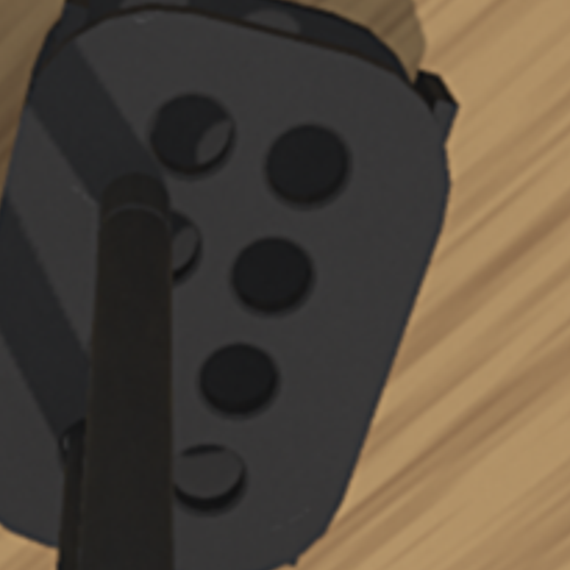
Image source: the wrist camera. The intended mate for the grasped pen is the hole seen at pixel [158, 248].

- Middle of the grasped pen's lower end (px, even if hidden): (135, 201)
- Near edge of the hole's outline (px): (158, 210)
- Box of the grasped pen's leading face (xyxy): [108, 176, 163, 226]
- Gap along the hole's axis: 0.8 mm
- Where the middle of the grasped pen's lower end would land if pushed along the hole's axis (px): (135, 200)

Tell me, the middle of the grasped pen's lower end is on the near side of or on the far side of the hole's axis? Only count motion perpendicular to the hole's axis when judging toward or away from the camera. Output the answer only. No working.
Near side

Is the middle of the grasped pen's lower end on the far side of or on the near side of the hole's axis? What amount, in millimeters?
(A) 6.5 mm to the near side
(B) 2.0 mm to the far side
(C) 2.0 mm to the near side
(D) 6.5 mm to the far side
A

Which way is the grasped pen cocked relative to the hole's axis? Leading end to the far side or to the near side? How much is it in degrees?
10.1° to the near side

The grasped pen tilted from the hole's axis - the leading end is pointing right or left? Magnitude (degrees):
0.7° right
